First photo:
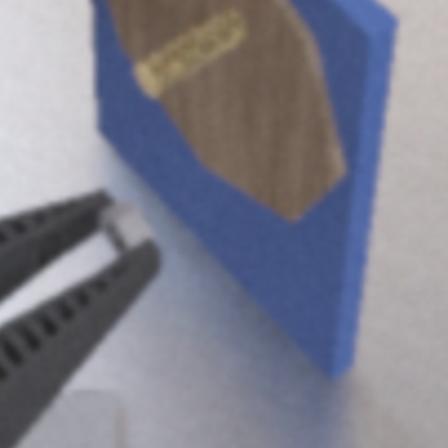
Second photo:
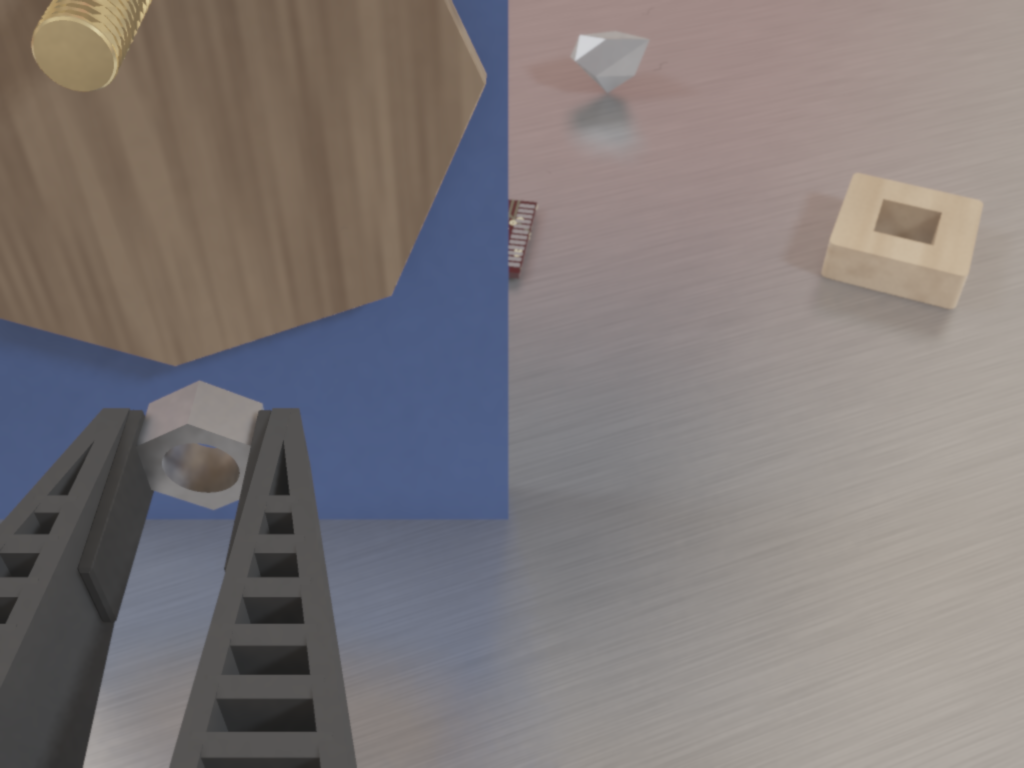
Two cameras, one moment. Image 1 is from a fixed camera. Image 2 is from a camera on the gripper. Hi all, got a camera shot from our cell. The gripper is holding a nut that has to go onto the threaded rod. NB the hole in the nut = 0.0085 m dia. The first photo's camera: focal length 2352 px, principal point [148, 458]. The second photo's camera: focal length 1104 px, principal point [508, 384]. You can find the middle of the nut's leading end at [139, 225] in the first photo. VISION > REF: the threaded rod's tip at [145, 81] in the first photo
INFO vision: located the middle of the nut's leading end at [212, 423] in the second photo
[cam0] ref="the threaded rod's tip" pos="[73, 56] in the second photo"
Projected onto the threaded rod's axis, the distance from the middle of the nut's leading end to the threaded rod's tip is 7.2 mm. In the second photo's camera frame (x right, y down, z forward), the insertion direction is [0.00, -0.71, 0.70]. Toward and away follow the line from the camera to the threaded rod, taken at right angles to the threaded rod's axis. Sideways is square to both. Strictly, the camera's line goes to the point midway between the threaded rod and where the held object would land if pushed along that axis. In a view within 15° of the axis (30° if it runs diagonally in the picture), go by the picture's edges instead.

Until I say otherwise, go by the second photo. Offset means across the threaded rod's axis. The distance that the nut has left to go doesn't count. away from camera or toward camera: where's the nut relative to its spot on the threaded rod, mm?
away from camera, 35 mm
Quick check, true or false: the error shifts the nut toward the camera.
False
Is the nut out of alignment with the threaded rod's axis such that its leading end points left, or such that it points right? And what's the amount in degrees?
0°
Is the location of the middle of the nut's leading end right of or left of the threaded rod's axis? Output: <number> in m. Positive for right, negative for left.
0.025
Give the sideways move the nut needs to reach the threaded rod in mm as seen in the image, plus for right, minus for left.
-25 mm
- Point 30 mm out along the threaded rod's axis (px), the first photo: [37, 149]
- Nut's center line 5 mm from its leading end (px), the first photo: [122, 236]
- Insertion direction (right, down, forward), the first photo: [0.79, -0.54, 0.29]
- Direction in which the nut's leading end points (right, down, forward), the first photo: [0.79, -0.54, 0.29]
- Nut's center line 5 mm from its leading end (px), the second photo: [204, 456]
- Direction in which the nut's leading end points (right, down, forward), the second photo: [0.00, -0.71, 0.70]
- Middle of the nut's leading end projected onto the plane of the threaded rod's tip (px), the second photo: [223, 379]
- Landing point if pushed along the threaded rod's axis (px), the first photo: [163, 209]
